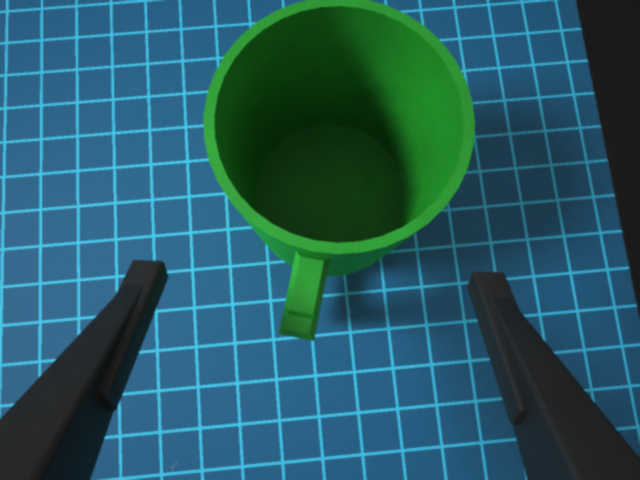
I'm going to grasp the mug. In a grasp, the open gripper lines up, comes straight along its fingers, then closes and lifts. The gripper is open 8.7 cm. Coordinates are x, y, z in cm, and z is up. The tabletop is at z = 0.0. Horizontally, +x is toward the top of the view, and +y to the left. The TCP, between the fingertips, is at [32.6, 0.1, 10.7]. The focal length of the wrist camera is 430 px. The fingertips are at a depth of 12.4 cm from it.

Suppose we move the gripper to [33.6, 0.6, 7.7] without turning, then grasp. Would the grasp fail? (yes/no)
no

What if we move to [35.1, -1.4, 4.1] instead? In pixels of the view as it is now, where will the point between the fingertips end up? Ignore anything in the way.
[350, 229]

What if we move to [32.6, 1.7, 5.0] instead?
[279, 284]

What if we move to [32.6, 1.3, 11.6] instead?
[273, 272]

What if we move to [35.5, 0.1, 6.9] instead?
[317, 206]

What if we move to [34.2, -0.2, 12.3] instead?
[329, 208]

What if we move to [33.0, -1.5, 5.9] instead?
[357, 271]

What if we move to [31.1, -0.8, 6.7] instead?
[341, 320]

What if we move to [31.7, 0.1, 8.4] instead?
[317, 303]
